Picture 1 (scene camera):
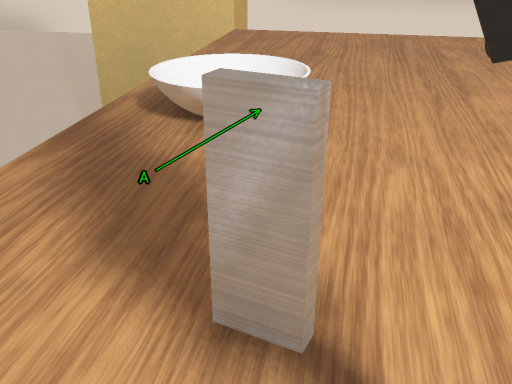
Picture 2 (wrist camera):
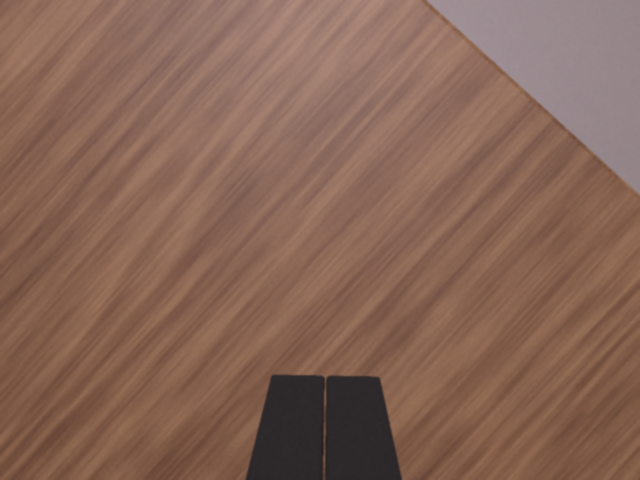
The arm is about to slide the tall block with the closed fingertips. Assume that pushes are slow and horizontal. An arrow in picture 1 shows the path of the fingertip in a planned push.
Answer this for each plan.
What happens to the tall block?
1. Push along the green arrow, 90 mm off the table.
It starts to tip over.
